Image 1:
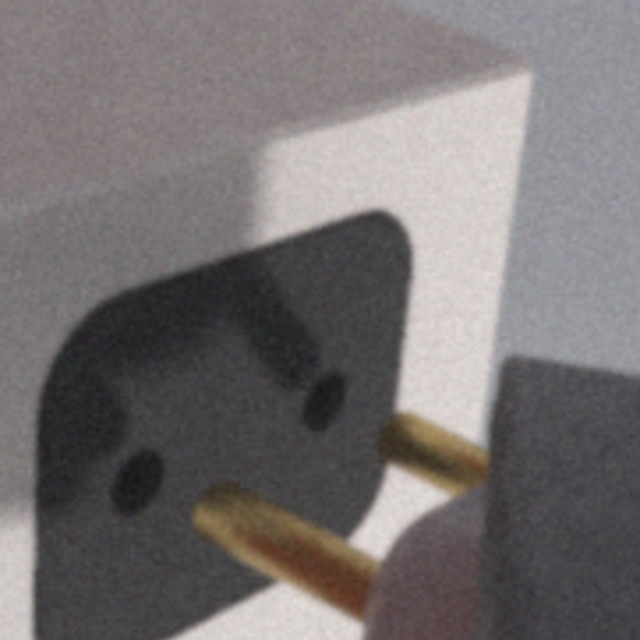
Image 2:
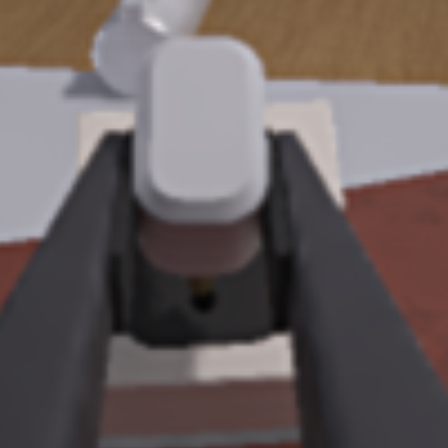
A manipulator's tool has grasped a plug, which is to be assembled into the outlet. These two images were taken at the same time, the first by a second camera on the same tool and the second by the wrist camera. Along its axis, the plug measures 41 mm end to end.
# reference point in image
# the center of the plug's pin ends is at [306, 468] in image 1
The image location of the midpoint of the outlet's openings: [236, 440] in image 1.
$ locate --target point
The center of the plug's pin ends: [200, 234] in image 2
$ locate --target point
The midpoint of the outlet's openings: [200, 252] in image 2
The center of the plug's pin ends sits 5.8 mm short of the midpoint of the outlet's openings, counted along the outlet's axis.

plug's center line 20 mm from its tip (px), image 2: [200, 181]
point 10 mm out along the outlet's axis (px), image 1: [344, 495]
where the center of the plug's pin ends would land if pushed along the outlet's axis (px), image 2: [200, 248]
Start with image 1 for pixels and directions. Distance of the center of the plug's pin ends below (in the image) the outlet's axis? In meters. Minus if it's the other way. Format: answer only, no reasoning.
-0.0005
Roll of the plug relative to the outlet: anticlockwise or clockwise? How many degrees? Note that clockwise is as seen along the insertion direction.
clockwise, 3 deg
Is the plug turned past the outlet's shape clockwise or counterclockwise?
clockwise
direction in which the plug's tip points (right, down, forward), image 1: [-0.84, -0.41, 0.36]
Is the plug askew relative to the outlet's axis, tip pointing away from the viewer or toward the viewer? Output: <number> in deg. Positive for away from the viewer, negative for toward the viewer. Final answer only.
0
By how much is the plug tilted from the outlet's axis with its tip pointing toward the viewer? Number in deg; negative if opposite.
0
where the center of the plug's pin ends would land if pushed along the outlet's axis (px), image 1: [245, 436]
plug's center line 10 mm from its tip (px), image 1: [417, 525]
